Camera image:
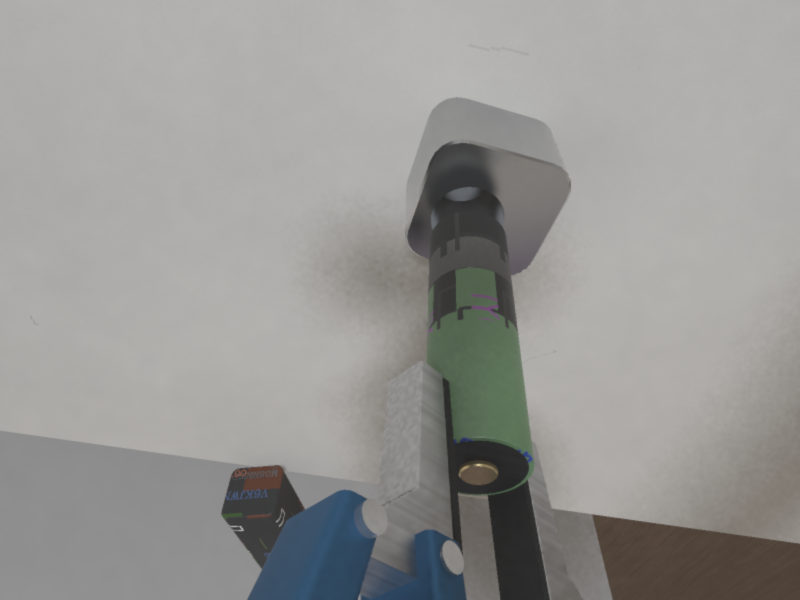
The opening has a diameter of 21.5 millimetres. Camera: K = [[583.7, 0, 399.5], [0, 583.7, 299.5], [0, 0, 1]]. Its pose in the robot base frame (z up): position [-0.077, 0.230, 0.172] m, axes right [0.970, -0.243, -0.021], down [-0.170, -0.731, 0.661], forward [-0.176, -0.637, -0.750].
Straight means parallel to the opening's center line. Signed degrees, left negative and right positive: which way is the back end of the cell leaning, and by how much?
-2°

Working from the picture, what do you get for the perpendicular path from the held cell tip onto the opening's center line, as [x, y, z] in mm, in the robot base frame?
[0.6, -0.9, 0.0]

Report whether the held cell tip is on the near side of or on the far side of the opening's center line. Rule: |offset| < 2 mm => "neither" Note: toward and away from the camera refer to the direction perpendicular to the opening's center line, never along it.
neither

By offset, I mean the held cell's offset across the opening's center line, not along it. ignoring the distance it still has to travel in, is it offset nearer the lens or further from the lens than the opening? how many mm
nearer the lens, 1 mm

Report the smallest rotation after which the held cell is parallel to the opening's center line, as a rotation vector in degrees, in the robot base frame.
[-2, 3, 0]

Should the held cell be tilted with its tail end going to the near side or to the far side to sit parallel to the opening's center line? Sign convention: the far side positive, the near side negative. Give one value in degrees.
-2

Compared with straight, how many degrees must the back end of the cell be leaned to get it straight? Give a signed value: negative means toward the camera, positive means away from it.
-2°

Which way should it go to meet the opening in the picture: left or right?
Right

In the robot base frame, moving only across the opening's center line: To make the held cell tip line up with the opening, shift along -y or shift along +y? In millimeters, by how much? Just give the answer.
1 mm -y
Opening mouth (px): (467, 219)
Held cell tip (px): (467, 241)
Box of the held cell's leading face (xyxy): [429, 210, 506, 270]
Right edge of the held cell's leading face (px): (506, 237)
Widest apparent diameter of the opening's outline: 74 px
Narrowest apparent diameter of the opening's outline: 61 px
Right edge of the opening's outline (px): (504, 214)
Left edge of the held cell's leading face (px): (430, 245)

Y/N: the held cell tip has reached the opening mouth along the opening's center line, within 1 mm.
No
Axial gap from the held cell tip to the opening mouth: 12 mm
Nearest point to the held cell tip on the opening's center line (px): (470, 243)
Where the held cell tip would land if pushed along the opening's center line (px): (465, 217)
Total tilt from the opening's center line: 3 degrees
